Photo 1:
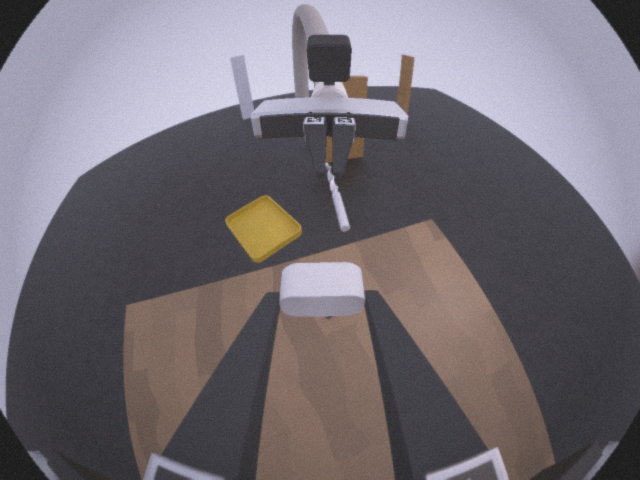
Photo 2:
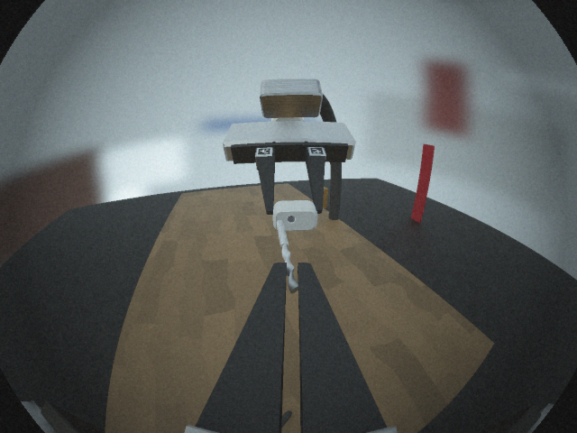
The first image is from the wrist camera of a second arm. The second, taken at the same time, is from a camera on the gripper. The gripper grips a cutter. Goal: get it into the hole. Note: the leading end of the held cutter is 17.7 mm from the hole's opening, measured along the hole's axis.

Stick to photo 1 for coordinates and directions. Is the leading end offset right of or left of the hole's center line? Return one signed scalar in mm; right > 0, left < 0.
+9
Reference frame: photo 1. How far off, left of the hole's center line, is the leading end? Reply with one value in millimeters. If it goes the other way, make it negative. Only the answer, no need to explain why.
-9
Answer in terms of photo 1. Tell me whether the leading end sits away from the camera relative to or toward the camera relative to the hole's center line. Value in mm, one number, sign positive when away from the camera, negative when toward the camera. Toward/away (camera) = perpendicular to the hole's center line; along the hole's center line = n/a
-6
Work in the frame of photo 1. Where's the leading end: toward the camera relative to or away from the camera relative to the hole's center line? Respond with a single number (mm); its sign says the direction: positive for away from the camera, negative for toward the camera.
-6
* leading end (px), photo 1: [345, 228]
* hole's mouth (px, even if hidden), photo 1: [328, 271]
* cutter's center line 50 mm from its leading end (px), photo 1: [329, 170]
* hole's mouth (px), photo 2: [291, 219]
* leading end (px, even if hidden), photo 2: [279, 222]
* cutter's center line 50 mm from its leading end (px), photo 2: [291, 278]
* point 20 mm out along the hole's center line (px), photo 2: [292, 234]
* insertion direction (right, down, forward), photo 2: [-0.03, -0.43, 0.90]
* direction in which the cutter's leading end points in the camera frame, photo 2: [-0.14, -0.43, 0.89]
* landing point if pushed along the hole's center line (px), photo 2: [279, 210]
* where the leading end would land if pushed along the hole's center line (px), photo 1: [349, 260]
